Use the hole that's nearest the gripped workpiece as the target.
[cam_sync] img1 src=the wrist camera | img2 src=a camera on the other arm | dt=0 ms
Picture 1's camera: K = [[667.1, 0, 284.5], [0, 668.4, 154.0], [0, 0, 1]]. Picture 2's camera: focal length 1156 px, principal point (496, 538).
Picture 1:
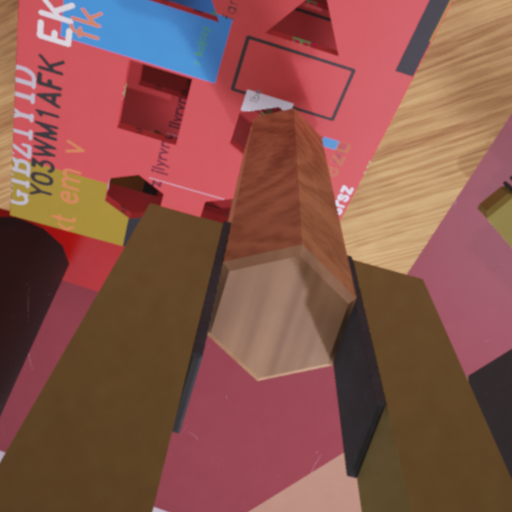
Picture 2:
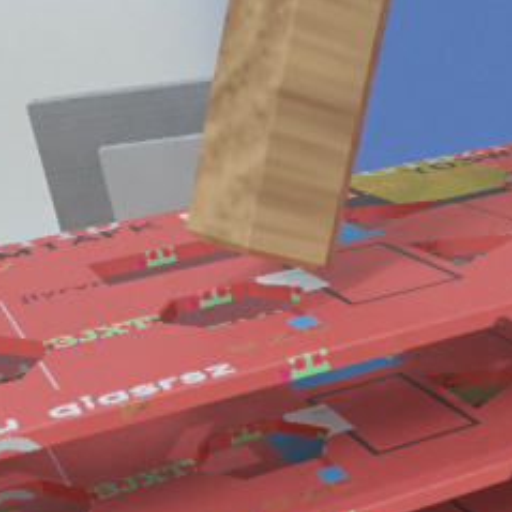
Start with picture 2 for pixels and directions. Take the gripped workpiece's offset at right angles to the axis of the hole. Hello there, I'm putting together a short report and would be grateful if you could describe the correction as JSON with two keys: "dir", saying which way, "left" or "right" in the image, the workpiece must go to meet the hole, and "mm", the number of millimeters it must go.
{"dir": "left", "mm": 5.9}
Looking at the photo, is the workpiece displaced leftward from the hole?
No
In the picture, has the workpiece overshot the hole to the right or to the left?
It has overshot to the right.
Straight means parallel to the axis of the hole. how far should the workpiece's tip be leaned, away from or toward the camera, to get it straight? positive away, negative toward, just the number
+8°
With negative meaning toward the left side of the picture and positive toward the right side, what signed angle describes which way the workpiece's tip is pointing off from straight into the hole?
-23°
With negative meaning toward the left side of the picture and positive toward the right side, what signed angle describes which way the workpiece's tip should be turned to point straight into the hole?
+23°
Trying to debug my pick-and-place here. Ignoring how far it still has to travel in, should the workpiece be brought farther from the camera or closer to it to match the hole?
Farther
